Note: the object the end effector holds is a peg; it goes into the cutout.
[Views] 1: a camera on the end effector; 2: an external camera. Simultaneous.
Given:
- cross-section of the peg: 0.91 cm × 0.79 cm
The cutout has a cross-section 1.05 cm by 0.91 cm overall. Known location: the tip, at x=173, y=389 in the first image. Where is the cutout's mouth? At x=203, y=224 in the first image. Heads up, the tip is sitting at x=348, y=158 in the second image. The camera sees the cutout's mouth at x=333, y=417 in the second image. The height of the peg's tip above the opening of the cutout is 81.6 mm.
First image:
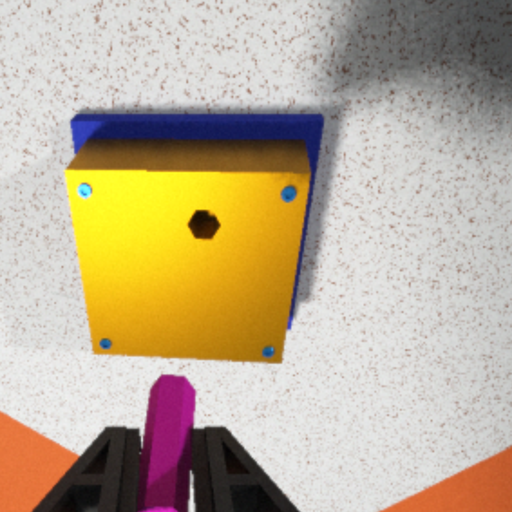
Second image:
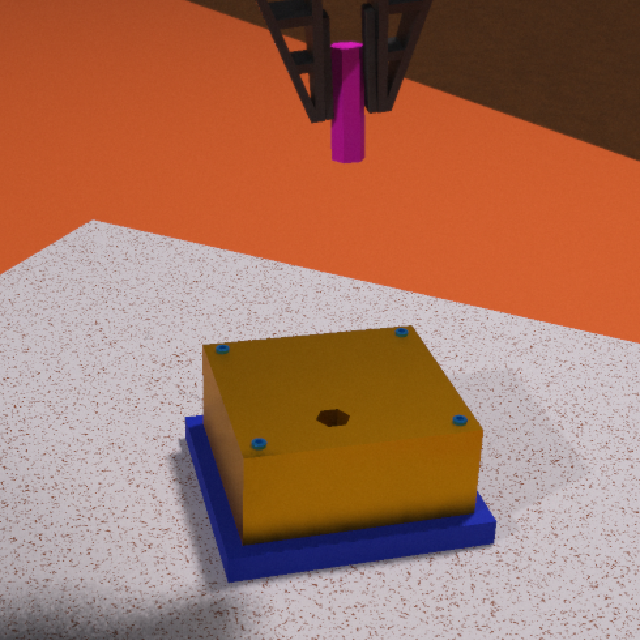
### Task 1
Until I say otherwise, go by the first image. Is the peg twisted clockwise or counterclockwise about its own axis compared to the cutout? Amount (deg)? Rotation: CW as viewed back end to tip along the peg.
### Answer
1.2° clockwise
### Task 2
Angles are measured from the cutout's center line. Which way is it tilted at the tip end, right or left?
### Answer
left
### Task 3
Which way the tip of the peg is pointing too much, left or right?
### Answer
It points too much to the left.
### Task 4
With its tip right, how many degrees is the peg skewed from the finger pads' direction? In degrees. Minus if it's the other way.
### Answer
4.6
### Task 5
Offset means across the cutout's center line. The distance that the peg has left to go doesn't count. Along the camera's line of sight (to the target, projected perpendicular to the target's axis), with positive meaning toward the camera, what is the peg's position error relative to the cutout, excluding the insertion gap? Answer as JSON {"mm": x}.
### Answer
{"mm": 3}
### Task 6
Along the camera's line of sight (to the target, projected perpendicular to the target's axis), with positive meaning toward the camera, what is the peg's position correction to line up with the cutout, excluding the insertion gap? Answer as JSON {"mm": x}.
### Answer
{"mm": -3}
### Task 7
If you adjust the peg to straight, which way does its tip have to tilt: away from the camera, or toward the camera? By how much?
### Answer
Away from the camera, 3.8 degrees
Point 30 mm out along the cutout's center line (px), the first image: x=195, y=273
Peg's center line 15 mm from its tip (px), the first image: x=167, y=449
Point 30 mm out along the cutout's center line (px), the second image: x=337, y=327
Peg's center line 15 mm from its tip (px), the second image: x=347, y=102
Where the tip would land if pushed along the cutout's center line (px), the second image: x=335, y=423
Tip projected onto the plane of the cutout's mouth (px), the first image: x=204, y=215
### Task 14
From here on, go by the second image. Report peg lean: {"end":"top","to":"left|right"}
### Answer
{"end":"top","to":"left"}
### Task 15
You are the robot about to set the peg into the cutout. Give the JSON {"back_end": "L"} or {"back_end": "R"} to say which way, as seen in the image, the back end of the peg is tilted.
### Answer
{"back_end": "L"}
